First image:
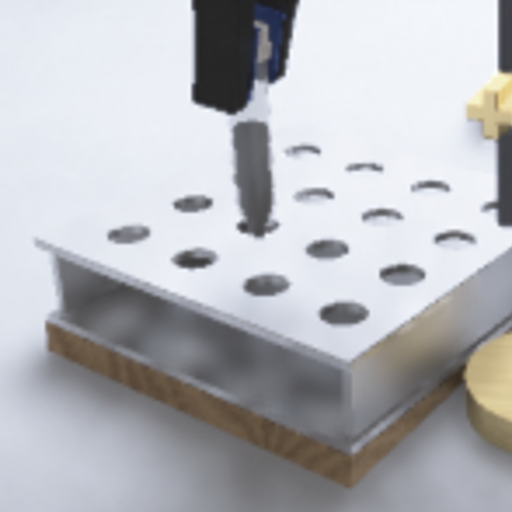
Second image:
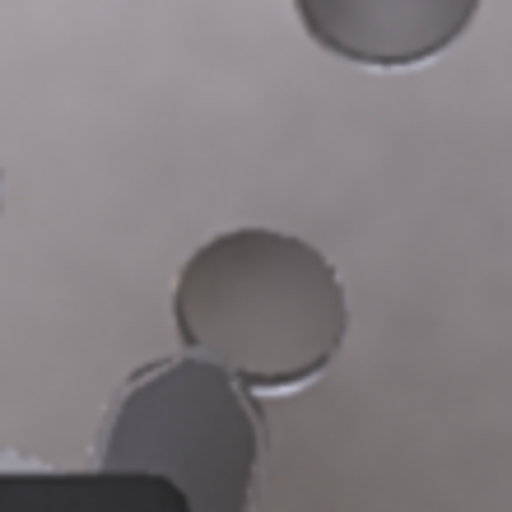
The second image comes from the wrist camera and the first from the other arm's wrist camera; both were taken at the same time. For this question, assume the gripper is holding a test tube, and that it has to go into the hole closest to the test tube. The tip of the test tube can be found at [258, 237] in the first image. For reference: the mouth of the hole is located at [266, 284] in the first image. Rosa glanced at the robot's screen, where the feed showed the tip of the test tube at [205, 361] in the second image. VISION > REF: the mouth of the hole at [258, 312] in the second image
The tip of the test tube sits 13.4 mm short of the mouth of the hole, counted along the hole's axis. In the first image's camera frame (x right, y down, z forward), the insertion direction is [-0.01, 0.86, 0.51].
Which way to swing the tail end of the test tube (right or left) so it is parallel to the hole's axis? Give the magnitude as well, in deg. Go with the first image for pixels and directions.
1° right
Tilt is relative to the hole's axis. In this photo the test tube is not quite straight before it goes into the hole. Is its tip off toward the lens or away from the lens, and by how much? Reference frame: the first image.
Away from the lens, 2°
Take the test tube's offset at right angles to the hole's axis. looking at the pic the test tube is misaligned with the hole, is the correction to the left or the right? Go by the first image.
to the right
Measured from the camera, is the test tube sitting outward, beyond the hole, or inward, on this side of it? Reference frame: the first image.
Outward
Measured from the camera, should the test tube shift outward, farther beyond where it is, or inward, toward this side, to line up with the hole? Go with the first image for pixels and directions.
Inward
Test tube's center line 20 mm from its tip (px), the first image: [253, 172]
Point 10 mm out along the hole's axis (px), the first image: [264, 253]
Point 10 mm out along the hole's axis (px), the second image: [244, 371]
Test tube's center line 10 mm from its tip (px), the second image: [185, 434]
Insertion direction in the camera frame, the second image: [0.19, -0.25, 0.95]
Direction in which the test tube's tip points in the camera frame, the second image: [0.19, -0.28, 0.94]
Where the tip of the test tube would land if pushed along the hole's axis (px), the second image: [227, 282]
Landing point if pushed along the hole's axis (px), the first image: [261, 279]
